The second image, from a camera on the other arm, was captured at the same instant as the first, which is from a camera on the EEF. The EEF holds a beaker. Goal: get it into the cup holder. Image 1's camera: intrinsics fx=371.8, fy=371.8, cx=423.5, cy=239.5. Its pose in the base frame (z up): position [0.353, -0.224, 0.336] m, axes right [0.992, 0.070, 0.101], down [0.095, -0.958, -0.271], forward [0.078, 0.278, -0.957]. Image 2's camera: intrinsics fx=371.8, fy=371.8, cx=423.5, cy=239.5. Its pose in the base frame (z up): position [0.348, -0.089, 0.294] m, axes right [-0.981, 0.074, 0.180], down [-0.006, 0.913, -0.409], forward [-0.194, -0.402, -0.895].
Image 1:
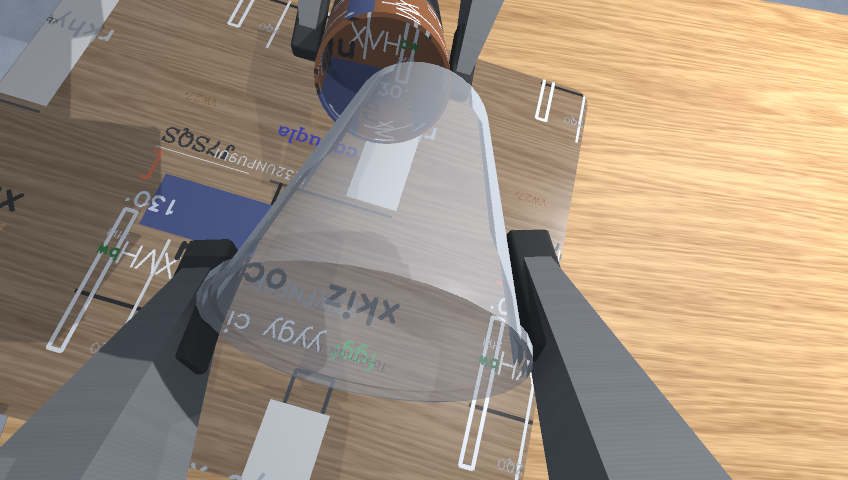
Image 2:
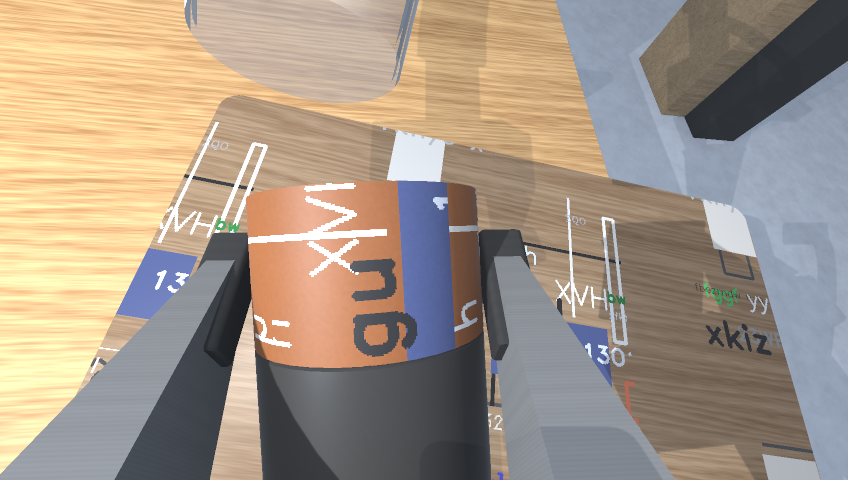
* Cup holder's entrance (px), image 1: (383, 87)
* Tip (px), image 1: (420, 128)
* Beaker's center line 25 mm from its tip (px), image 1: (406, 183)
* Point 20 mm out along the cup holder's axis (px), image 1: (382, 117)
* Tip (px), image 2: (301, 57)
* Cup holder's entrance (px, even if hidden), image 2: (366, 197)
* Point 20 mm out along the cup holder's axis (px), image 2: (361, 109)
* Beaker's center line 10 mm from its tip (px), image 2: (307, 13)
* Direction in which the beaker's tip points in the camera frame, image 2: [-0.10, 0.99, -0.08]
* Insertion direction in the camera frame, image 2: [0.05, 1.00, 0.01]
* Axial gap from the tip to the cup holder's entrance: 29.9 mm
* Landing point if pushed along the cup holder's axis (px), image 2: (310, 197)
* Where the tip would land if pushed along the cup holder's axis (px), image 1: (417, 81)
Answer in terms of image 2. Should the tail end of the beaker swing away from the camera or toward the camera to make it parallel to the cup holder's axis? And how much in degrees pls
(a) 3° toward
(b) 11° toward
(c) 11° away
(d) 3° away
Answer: a
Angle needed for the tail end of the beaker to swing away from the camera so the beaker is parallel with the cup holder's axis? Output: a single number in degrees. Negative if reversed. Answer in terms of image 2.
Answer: -3
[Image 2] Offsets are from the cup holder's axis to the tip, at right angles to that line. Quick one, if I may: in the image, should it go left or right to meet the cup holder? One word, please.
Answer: right
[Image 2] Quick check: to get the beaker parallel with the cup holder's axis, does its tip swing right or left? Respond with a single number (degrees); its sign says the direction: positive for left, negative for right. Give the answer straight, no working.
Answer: -10
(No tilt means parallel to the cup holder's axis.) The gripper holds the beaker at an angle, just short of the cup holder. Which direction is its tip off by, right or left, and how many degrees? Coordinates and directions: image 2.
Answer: Left, 10 degrees
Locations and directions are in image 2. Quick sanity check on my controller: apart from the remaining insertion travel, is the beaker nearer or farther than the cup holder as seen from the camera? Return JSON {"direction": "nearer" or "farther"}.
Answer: {"direction": "nearer"}
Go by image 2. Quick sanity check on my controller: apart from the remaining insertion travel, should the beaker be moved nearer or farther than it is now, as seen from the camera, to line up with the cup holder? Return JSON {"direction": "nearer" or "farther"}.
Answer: {"direction": "farther"}
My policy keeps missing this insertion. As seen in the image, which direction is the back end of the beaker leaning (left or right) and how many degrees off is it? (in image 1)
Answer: Left, 10 degrees
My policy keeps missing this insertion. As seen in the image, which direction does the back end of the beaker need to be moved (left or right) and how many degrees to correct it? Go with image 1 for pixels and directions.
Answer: Right, 10 degrees
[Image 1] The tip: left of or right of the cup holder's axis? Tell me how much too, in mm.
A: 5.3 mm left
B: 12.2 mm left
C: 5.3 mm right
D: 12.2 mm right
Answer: D
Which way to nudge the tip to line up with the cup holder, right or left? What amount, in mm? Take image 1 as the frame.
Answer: 12.2 mm left
